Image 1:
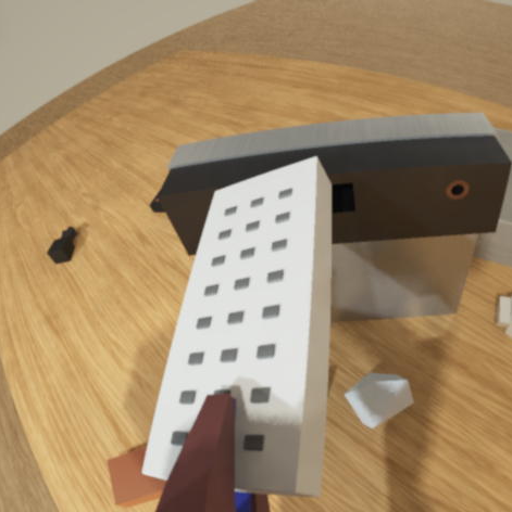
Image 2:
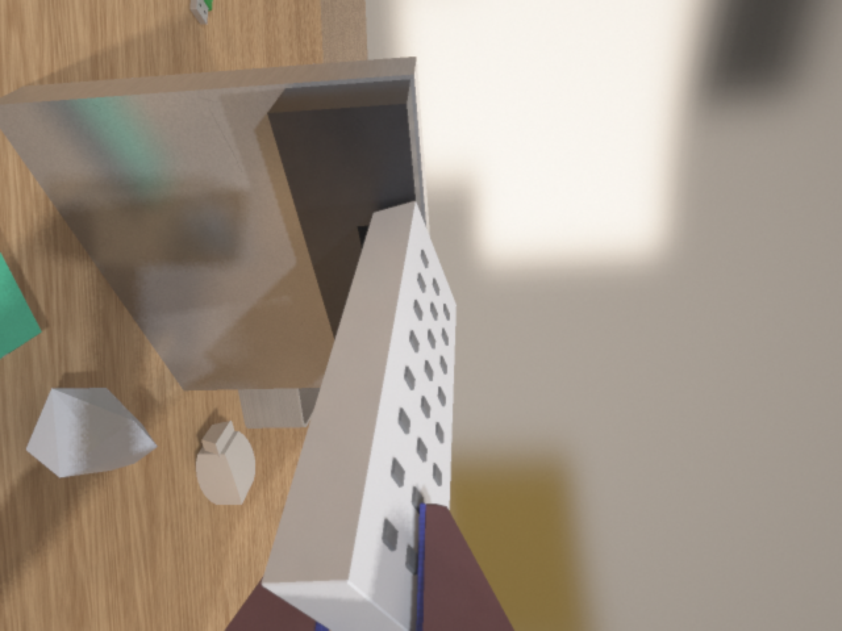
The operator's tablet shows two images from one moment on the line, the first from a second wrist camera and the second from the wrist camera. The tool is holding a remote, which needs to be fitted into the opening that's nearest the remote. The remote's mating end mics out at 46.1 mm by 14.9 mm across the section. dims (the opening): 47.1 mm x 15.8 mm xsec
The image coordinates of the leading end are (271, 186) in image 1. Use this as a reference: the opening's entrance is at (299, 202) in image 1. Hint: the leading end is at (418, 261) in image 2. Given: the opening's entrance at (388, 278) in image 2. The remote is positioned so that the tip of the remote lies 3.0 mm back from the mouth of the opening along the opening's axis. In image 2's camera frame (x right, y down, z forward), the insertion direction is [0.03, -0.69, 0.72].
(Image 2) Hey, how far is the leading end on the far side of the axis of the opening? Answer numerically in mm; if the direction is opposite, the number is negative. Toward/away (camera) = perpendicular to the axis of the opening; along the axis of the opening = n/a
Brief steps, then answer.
Image 2: leading end at (418, 261), opening at (388, 278)
Image 1: leading end at (271, 186), opening at (299, 202)
Let g be the gap along the axis, d the offset away from image 2's camera, and s the offset to the right in image 2
s ≈ 10.3 mm
In image 2 it looks -7.3 mm out along the axis: 0.63 g + 0.77 d - 0.04 s = -7.3
In image 1 it looks -11.7 mm across the axis (right is positive): 1.0 d - 0.03 s = -11.7
Solving: g = 3.0 mm, d = -11.4 mm
Final answer: -11.4

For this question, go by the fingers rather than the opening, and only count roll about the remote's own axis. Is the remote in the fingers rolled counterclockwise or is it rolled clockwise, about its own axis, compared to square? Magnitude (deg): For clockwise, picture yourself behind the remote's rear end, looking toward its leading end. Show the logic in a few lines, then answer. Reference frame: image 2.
Across its leading end, its midline runs from (398, 266) to (437, 256)
Square in the fingers, that would run from (397, 262) to (438, 261)
So it's rolled about 15° counterclockwise
Final answer: Counterclockwise, 15°

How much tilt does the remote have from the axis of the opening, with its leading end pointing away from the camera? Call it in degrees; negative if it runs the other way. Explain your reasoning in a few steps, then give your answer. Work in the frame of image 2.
If it were straight, the remote would be seen about 37° from end-on
It's seen about 36° from end-on
Its rear end leans 37 - 36 = 1° towards the camera, so its leading end points away from the camera
Final answer: 1

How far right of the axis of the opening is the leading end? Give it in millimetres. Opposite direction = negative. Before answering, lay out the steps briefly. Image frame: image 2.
Leading end at (418, 261), opening at (388, 278)
Gap along the axis ≈ 3.0 mm
Pushed straight in, it lands at (418, 256)
Its miss has a component of 27.7 px right
Scale that way ≈ 2.7 px/mm
Offset = 27.7 / 2.7 = 10.3 mm
Final answer: 10.3

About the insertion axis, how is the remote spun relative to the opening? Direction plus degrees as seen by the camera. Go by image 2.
CCW 15°

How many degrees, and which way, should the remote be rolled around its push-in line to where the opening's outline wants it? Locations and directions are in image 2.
15° clockwise.

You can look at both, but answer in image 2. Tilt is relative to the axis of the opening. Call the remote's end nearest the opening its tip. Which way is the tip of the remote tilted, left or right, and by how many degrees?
Right, 3 degrees

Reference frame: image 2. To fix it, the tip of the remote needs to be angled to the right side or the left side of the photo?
It needs to be angled to the left side.

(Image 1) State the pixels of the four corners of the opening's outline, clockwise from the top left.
(242, 194), (353, 182), (355, 211), (251, 220)

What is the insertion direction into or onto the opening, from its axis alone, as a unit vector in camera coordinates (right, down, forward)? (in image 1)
[0.10, -0.75, 0.65]

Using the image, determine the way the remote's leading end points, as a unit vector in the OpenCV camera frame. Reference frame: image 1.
[0.11, -0.78, 0.61]

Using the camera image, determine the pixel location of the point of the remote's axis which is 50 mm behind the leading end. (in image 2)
(403, 367)

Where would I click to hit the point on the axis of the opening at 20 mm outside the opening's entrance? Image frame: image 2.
(383, 314)

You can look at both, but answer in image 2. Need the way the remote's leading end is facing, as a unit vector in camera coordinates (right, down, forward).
[0.08, -0.67, 0.74]

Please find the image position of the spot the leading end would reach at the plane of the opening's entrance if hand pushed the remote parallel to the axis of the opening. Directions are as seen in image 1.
(272, 182)

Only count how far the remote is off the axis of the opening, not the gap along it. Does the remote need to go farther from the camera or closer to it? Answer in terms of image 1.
Farther from the camera, by 9.2 mm.

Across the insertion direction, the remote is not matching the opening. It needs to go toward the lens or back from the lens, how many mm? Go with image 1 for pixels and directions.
Back from the lens, 9.2 mm.
